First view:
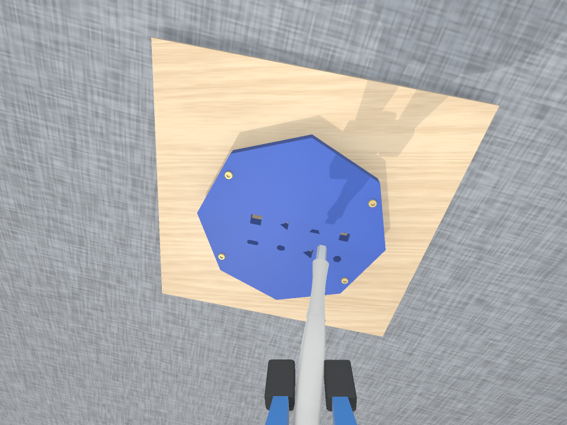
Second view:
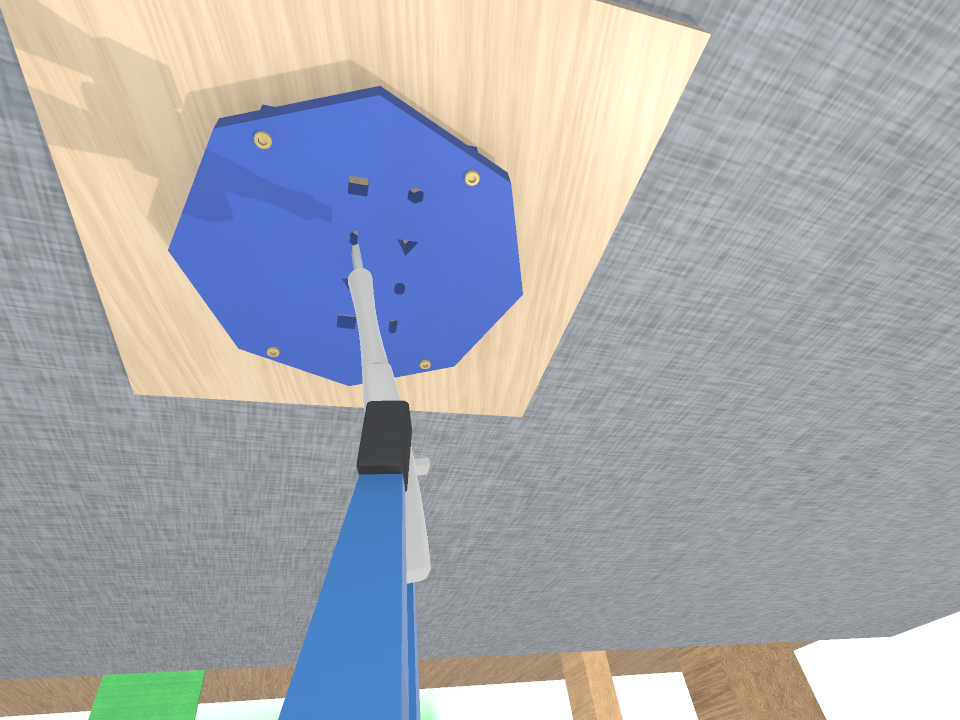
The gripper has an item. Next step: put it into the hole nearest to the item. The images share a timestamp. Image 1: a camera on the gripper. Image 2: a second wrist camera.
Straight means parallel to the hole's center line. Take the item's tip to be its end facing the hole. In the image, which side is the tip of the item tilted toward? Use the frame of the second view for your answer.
Left

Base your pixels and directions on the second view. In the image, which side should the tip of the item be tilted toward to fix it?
Right

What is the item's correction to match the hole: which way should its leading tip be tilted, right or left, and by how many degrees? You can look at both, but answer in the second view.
Right, 9 degrees

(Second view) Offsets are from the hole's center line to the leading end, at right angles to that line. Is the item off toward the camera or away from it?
toward

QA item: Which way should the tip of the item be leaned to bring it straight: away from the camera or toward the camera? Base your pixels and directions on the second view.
The tip should be leaned 3° away from the camera.

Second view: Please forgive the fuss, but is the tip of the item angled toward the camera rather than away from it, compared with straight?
Yes

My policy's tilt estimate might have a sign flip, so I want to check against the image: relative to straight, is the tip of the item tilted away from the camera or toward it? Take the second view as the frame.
The tip is tilted toward the camera.
